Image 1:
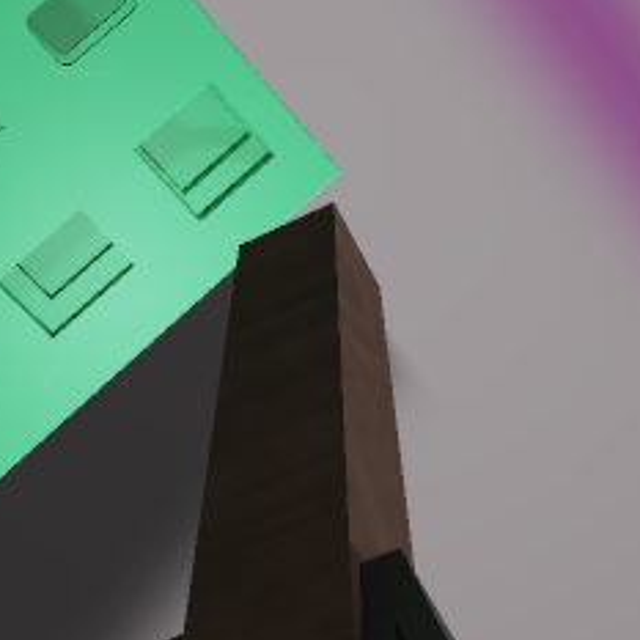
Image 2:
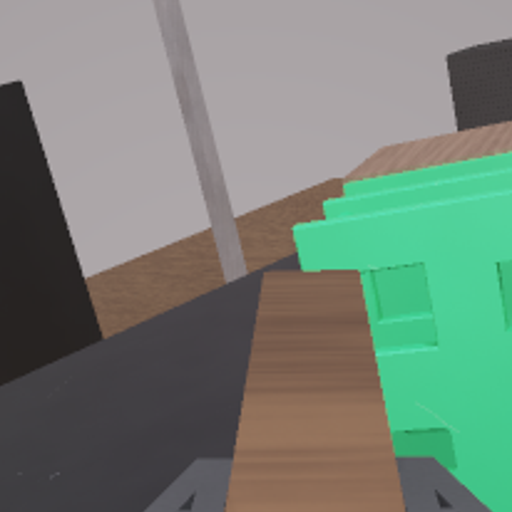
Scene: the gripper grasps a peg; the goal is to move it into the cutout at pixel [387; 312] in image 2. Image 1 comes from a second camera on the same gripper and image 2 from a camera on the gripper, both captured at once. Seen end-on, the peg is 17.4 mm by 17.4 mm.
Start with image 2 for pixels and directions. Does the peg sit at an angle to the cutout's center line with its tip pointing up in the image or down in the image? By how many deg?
down, 4°
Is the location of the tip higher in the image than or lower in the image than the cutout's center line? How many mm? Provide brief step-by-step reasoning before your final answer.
Tip at (312, 316), cutout at (387, 312)
Gap along the axis ≈ 46.0 mm
Pushed straight in, it lands at (371, 248)
Its miss has a component of 61.4 px up in the image
Scale that way ≈ 4.2 px/mm
Offset = 61.4 / 4.2 = 14.6 mm
=> higher, 14.6 mm
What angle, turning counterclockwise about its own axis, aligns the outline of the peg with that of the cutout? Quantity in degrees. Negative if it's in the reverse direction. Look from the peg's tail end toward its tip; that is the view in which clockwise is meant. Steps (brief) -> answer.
Across its tip, its midline runs from (265, 317) to (358, 315)
Matched to the cutout, that would run from (266, 326) to (358, 305)
So it's rolled about 12° clockwise
=> 12
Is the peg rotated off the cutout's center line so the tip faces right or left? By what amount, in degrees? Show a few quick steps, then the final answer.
Tip at (312, 316)
50 mm back along its center line: (313, 421)
If it were straight, that would be at (210, 431)
The difference has a component of 99.0 px right
At about 6.74 px/mm, that's 99.0 / 6.74 = 14.7 mm
Its tail end leans asin(14.7 / 50) = 17° that way, so its tip points left
=> left, 17°
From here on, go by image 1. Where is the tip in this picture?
(310, 266)
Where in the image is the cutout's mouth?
(205, 151)
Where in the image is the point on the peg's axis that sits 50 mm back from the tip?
(309, 454)
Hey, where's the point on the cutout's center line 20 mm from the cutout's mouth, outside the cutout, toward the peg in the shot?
(221, 171)
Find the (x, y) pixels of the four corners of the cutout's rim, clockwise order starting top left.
(135, 148), (210, 82), (272, 154), (200, 219)
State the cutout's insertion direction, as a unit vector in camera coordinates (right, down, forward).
[-0.24, -0.18, 0.95]
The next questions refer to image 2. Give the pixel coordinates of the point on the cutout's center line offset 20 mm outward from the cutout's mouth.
(366, 342)
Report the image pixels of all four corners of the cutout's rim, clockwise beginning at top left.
(338, 277), (422, 264), (437, 347), (355, 356)
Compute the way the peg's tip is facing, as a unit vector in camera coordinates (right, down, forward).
[0.05, -0.41, 0.91]
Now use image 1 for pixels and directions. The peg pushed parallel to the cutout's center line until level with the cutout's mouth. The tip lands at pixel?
(256, 203)
